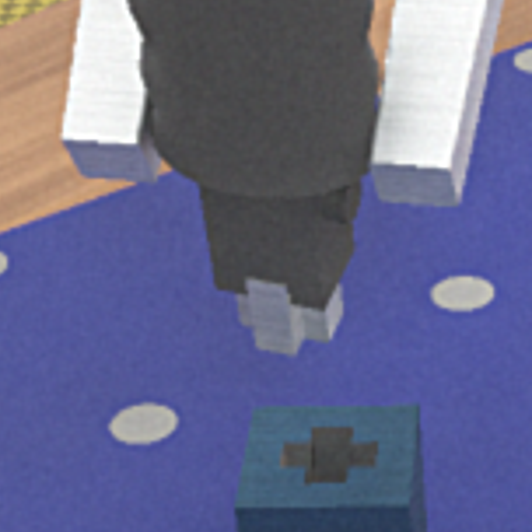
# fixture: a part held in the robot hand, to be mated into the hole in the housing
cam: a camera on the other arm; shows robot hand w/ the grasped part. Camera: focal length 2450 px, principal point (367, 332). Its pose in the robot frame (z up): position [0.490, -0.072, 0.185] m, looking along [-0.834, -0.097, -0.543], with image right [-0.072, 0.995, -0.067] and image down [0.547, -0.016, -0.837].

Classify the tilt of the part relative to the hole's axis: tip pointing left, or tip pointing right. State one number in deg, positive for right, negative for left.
+1

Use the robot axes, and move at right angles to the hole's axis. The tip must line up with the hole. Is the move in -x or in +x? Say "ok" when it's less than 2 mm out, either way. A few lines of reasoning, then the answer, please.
Move right ≈ 2.7 mm, along [-0.14, 0.99, 0.00]
Move away from the camera ≈ -8.7 mm, along [-0.99, -0.14, 0.00]
x: 2.7 × -0.14 + -8.7 × -0.99 = 8.2 mm
Answer: +x

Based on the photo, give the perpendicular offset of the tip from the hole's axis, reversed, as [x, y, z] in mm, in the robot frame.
[8.2, 4.0, 0.0]

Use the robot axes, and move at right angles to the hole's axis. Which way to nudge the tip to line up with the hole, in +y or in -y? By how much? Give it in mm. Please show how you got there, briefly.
Move right ≈ 2.7 mm, along [-0.14, 0.99, 0.00]
Move away from the camera ≈ -8.7 mm, along [-0.99, -0.14, 0.00]
y: 2.7 × 0.99 + -8.7 × -0.14 = 3.9 mm
Answer: 3.9 mm +y

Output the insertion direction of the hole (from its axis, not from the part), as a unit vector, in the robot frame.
[0.00, 0.00, -1.00]

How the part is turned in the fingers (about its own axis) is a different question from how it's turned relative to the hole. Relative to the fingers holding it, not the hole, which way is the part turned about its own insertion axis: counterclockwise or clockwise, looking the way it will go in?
Clockwise

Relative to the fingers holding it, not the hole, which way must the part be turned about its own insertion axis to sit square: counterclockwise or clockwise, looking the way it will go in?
Counterclockwise

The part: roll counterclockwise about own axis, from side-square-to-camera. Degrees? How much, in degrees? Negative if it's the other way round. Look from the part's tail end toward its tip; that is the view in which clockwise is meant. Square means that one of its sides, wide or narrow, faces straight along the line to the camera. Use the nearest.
-26

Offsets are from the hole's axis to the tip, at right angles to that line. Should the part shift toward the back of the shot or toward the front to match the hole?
Toward the front

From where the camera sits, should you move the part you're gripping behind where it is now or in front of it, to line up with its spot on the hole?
In front

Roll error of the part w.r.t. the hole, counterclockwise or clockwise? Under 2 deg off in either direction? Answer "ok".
clockwise

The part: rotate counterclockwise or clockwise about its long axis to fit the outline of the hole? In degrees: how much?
16 deg counterclockwise

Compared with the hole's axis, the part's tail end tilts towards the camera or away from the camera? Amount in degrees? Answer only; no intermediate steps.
13 deg towards

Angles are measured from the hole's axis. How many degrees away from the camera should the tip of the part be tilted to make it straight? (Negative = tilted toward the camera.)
-13°
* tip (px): (292, 320)
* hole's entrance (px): (329, 454)
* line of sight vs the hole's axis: 54 deg
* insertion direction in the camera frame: [0.07, 0.84, 0.54]
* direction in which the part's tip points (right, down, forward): [0.07, 0.69, 0.72]
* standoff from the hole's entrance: 13.2 mm
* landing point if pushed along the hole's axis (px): (301, 414)
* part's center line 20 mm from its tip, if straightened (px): (277, 169)
